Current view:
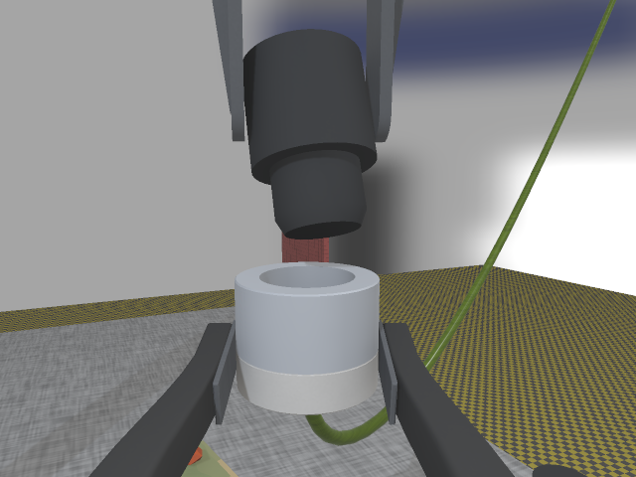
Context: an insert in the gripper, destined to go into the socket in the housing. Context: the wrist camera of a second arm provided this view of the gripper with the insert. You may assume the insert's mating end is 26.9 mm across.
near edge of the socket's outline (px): [306, 287]
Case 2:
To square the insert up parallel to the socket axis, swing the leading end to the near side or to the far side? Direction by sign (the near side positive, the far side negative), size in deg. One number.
-20
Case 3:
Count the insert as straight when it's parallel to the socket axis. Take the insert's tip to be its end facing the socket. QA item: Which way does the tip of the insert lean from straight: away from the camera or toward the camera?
The tip leans 20° toward the camera.
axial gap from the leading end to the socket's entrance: 12 mm
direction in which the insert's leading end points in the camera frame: [0.12, 0.97, -0.20]
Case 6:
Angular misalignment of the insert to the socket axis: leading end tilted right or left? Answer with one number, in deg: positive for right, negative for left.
7
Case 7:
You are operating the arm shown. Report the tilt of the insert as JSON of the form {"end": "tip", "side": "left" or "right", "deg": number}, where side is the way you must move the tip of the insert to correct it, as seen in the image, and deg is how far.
{"end": "tip", "side": "left", "deg": 7}
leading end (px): [323, 231]
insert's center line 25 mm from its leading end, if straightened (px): [323, 143]
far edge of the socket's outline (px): [307, 266]
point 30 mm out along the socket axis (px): [306, 169]
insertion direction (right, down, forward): [0.00, 0.99, 0.14]
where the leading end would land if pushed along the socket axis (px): [322, 273]
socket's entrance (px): [307, 275]
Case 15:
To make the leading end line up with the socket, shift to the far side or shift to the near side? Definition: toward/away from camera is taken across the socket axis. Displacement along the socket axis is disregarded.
near side
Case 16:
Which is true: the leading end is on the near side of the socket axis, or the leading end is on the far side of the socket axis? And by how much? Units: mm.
far side, 4 mm
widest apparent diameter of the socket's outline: 96 px
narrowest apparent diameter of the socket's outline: 22 px
